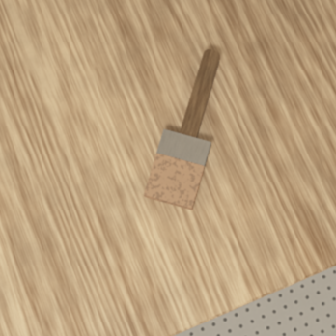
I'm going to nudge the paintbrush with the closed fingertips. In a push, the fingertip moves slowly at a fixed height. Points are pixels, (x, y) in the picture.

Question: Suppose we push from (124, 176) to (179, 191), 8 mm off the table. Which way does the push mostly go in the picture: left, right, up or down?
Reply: right

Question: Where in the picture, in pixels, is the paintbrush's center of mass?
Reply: (186, 141)

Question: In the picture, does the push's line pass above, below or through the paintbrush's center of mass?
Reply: Below it

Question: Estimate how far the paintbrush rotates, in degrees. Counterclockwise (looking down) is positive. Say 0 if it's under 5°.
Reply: 23
